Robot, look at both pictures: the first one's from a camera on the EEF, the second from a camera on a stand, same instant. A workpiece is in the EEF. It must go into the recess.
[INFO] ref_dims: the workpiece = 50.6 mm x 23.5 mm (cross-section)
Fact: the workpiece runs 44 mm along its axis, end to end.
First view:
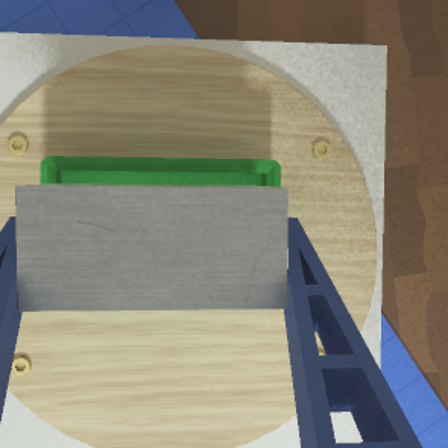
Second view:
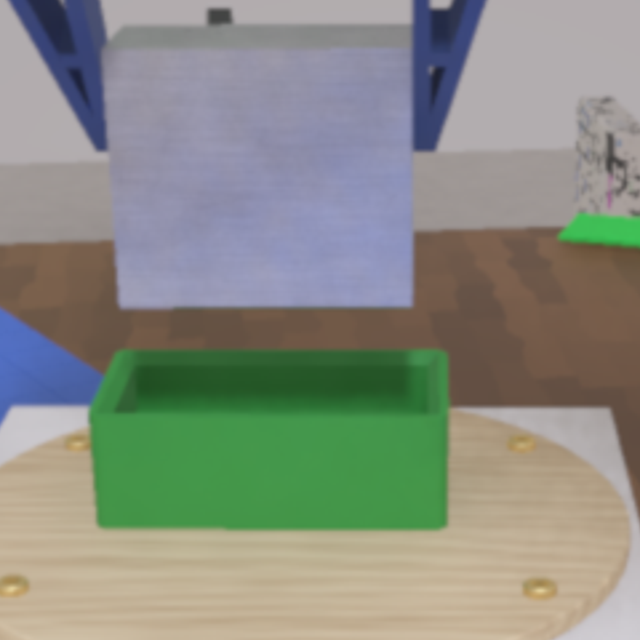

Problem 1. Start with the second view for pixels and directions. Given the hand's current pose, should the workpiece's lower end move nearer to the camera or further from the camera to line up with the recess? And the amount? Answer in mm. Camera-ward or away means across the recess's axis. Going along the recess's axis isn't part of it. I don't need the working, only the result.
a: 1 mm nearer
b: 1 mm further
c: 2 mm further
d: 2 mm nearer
b

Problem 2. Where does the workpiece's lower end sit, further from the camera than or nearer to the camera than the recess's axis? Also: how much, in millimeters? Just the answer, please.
nearer, 1 mm
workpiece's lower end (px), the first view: (161,232)
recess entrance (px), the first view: (162,225)
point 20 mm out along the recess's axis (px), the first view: (161,230)
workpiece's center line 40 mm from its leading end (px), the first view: (155,247)
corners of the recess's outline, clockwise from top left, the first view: (54,170), (267,172), (266,278), (55,279)
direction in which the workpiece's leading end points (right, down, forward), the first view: [-0.12, -0.08, 0.99]
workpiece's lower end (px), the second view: (271,287)
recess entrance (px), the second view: (274,381)
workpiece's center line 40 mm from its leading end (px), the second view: (263,59)
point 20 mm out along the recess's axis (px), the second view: (271,275)
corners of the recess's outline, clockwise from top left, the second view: (133,355), (428,355), (428,410), (109,409)
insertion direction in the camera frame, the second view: [0.01, 0.91, 0.42]
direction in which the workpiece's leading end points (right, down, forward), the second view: [0.01, 0.91, 0.43]
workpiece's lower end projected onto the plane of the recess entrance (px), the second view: (274,382)
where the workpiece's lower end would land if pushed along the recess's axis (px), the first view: (162,228)
